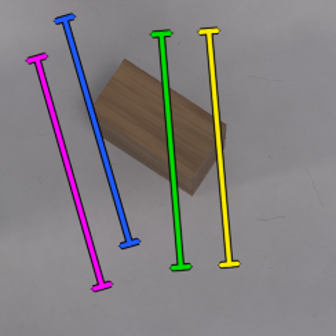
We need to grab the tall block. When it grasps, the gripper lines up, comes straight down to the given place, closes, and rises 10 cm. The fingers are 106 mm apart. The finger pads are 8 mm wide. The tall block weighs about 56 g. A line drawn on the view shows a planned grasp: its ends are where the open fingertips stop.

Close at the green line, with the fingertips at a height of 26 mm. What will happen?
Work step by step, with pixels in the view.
Open fingertips: (161, 33) and (180, 267)
Way in: clear.
The fingers overlap it by 39 mm from their tips.
Width at the pads: 42 mm
Once gripped, the pads press on it about 5° from head-on.
Weight: about 56 g
Center of mass: (159, 130), 5 mm horizontally from the middle of where it's gripped
The pads can hold that.
Answer: It's held firmly, and lifts cleanly.
